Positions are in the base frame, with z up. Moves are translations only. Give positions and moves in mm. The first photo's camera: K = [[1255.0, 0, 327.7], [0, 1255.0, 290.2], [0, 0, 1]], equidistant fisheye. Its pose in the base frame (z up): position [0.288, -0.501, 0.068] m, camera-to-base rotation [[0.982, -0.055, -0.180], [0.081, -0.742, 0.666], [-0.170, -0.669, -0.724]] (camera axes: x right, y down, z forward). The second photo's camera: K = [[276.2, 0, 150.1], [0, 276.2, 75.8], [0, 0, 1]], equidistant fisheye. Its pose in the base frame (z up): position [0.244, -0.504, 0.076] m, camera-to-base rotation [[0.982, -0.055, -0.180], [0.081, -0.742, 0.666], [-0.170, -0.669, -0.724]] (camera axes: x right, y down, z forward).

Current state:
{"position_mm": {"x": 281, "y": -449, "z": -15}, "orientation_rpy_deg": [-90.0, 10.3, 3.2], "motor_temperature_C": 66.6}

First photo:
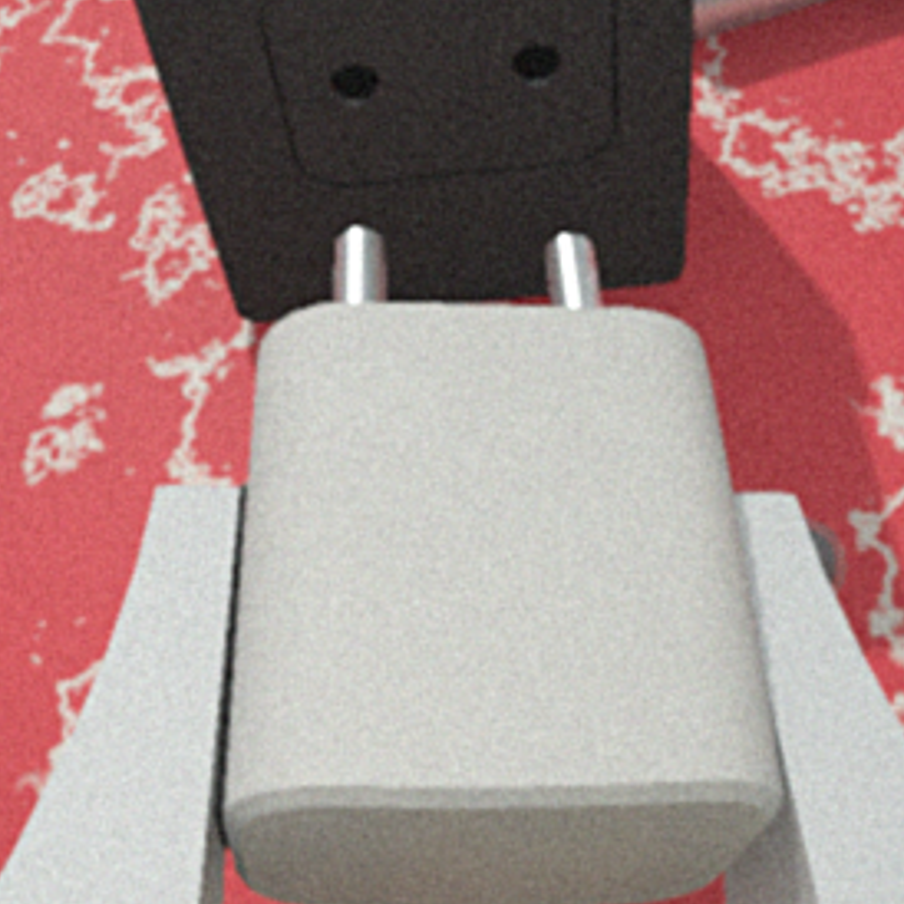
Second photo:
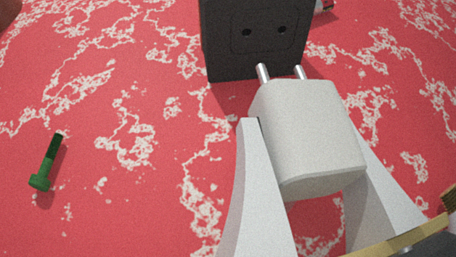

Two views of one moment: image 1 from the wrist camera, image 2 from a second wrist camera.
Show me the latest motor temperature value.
66.6 C
